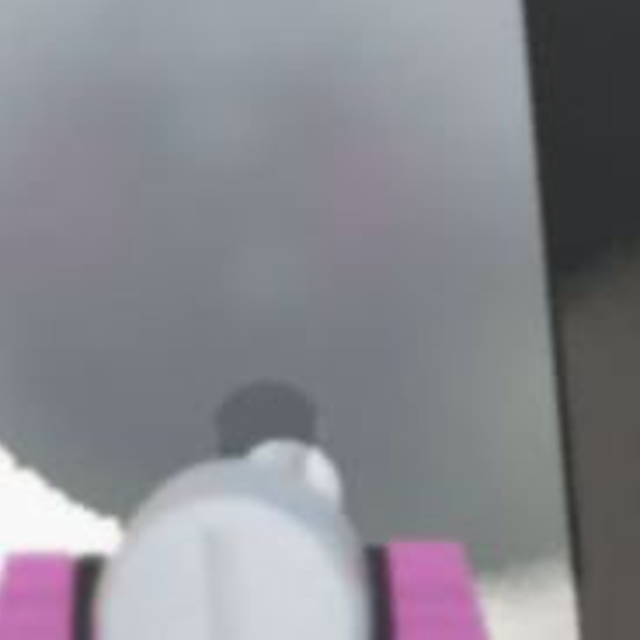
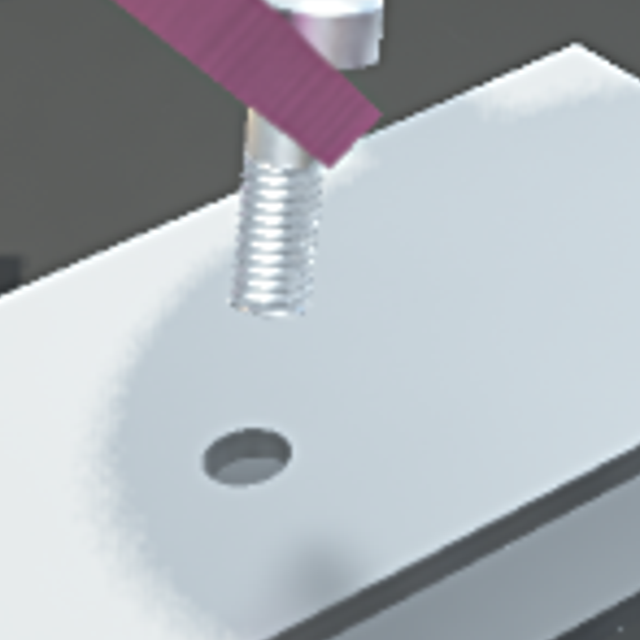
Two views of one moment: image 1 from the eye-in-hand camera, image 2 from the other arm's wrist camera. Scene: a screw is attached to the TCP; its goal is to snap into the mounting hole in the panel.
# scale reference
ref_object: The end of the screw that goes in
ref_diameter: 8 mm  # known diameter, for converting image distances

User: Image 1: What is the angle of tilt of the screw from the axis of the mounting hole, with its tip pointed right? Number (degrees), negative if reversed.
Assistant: 7
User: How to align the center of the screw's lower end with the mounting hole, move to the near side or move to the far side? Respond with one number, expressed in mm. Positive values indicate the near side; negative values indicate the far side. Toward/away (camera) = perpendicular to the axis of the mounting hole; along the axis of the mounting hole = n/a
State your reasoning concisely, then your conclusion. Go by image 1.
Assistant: Image 1: tip at (286, 497), mounting hole at (267, 433)
Image 2: tip at (269, 305), mounting hole at (246, 456)
Let g be the gap along the axis, d the offset away from image 1's camera, and s the offset to the right in image 1
s ≈ 1.1 mm
In image 1 it looks 4.4 mm out along the axis: 0.5 g + 0.87 d - 0.01 s = 4.4
In image 2 it looks 13.8 mm out along the axis: 0.79 g - 0.24 d - 0.56 s = 13.8
Solving: g = 16.8 mm, d = -4.6 mm
So: -4.6
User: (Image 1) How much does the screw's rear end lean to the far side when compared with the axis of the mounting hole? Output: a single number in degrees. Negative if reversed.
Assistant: -20
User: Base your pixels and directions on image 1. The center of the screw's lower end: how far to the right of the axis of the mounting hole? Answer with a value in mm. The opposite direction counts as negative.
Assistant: 1.1
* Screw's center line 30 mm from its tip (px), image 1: (231, 622)
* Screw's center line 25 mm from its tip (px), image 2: (296, 52)
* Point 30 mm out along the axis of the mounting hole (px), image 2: (200, 203)
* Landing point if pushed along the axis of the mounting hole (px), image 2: (292, 443)
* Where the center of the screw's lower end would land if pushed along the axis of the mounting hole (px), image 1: (276, 378)
